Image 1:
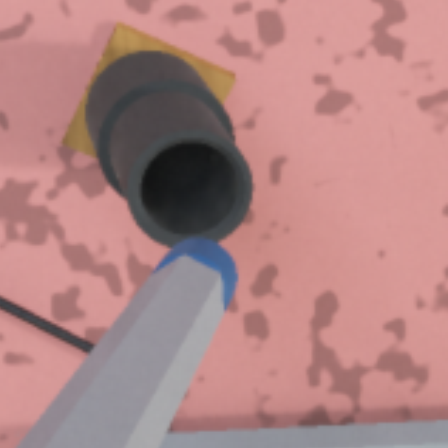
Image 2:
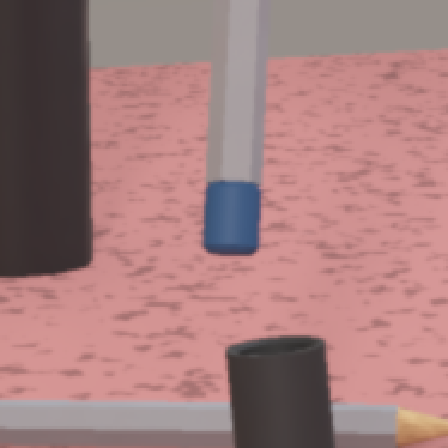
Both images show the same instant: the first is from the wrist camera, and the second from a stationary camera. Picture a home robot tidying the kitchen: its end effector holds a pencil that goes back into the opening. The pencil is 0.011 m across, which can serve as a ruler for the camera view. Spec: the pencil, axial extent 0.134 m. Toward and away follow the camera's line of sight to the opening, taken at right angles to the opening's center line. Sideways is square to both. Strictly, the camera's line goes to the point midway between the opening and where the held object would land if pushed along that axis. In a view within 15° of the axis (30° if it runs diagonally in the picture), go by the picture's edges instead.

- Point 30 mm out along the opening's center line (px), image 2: x=260, y=191
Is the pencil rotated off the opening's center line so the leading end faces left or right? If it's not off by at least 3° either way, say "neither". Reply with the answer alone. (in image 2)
Left
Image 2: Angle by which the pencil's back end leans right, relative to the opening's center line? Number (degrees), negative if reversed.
8
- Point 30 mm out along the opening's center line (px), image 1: x=224, y=255
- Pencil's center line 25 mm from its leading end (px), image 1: x=174, y=314
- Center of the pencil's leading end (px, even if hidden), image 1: x=199, y=274
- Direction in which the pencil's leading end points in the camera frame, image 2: [-0.05, 0.99, -0.12]
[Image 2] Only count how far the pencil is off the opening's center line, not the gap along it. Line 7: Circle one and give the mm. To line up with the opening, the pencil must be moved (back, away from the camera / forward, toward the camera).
Forward, toward the camera, 1 mm
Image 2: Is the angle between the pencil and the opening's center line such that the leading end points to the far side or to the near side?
Near side
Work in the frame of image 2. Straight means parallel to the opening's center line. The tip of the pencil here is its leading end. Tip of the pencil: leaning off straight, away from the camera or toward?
Toward
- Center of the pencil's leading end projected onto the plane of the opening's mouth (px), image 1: x=180, y=233
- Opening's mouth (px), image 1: x=190, y=190
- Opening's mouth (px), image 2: x=275, y=345
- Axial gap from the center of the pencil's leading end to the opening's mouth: 18 mm
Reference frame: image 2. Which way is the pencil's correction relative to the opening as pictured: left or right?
Right
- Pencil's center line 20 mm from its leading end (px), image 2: x=235, y=150
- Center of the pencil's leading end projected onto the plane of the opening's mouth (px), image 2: x=239, y=347
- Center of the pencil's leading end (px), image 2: x=230, y=253
